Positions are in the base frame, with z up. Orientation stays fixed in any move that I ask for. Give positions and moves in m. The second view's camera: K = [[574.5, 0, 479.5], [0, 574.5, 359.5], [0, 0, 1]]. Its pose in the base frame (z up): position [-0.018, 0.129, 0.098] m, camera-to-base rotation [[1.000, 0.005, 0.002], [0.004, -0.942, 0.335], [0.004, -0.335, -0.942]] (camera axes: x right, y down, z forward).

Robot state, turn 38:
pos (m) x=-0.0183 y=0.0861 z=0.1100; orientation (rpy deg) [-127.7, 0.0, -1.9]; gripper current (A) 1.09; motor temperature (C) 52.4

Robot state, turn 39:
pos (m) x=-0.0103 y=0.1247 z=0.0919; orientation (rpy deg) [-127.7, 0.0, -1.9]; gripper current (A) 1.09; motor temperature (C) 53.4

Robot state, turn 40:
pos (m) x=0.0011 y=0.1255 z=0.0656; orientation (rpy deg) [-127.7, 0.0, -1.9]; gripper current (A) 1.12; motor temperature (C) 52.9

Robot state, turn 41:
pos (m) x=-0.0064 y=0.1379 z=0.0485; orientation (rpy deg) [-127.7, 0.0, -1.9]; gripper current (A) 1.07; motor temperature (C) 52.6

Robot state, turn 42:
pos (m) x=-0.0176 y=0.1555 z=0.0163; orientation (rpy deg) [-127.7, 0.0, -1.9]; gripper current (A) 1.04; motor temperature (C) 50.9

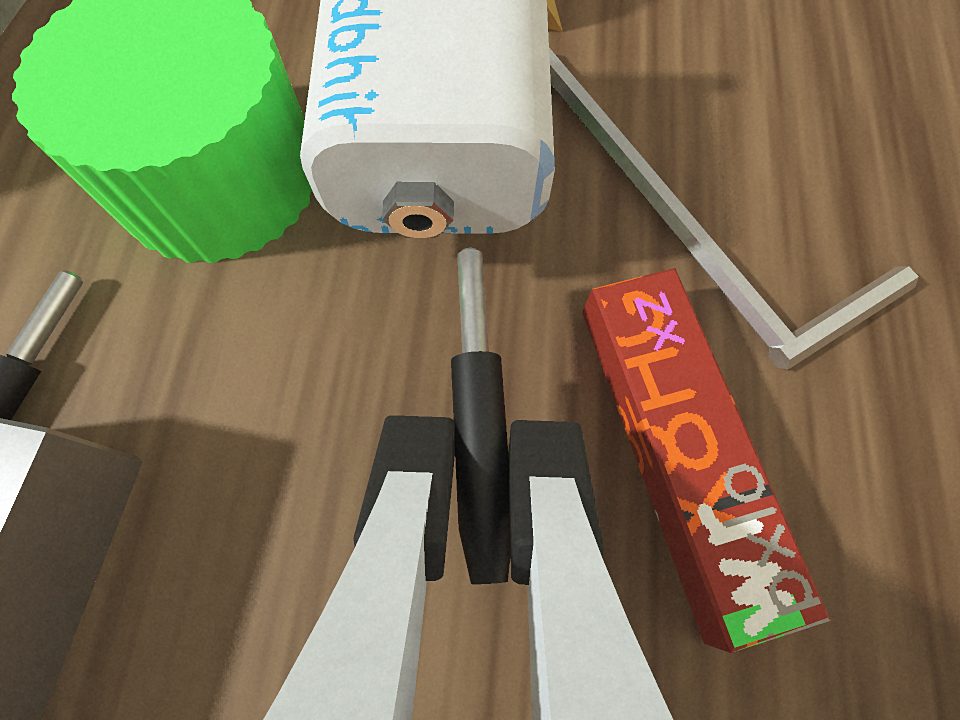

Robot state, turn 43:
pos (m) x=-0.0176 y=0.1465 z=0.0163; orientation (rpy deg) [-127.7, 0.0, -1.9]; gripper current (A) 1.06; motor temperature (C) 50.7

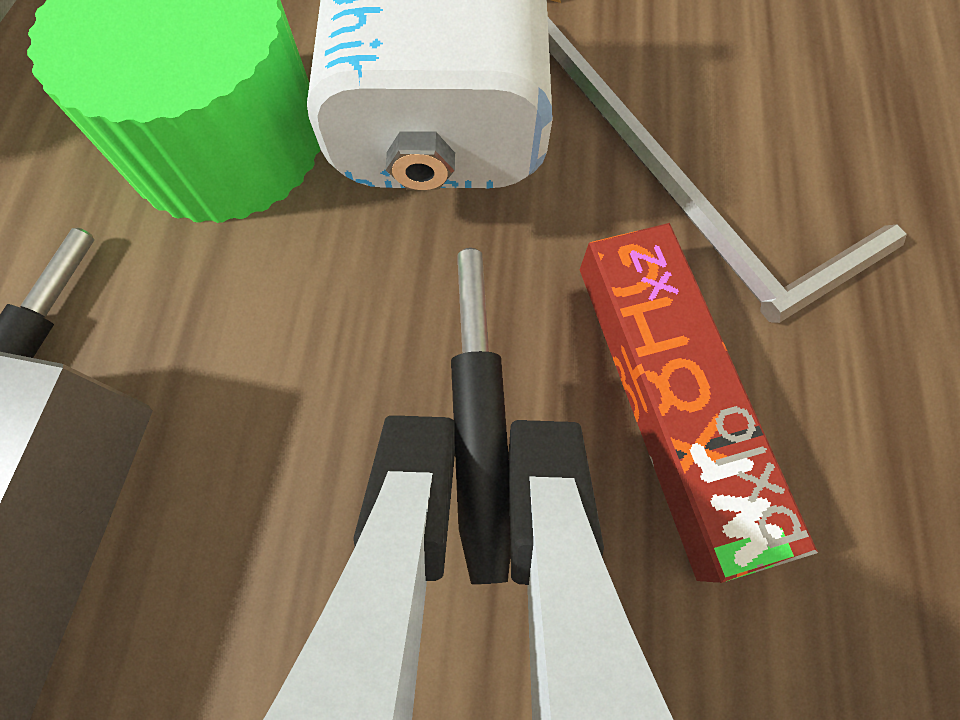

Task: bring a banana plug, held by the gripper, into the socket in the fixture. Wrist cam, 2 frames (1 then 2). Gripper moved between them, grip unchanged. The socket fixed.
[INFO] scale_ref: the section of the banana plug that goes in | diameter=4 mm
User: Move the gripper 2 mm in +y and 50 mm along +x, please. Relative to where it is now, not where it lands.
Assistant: x=0.0500 y=0.0020 z=0.0000
